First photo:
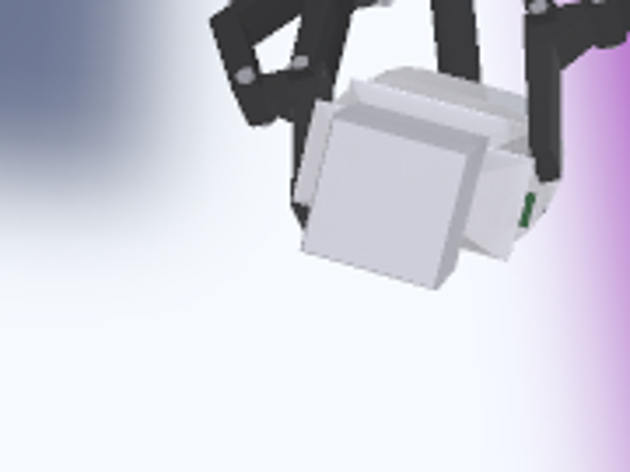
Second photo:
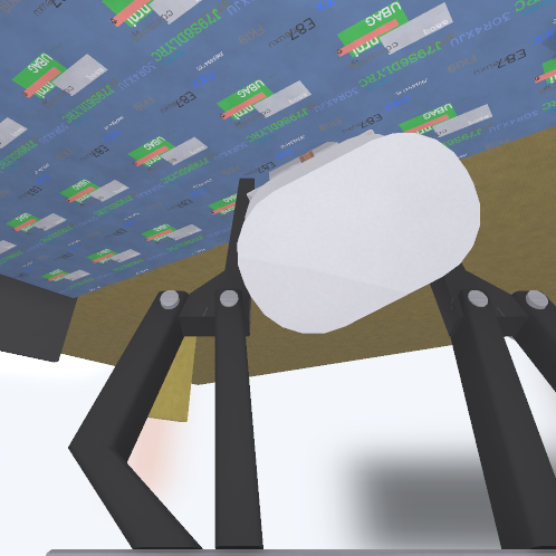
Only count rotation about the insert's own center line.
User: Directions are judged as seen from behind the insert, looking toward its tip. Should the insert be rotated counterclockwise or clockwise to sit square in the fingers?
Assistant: Clockwise
